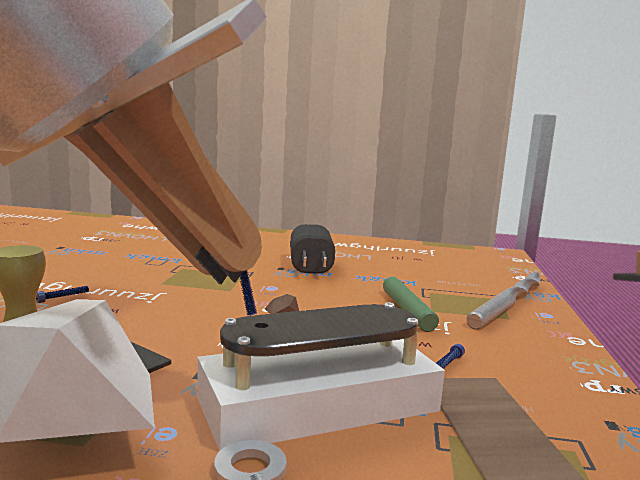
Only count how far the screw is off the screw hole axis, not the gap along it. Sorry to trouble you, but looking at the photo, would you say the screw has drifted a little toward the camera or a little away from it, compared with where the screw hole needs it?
toward

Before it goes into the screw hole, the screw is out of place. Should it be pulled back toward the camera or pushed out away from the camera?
Pushed out

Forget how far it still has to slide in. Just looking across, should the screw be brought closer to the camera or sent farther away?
farther away

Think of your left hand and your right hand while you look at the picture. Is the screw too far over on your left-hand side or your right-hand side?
It's too far over on the left-hand side.

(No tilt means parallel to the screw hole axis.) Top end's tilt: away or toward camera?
away

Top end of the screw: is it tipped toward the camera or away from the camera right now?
away

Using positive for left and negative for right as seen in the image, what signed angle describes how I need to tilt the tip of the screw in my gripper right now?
14°

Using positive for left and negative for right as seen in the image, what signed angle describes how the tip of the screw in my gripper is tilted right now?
-14°
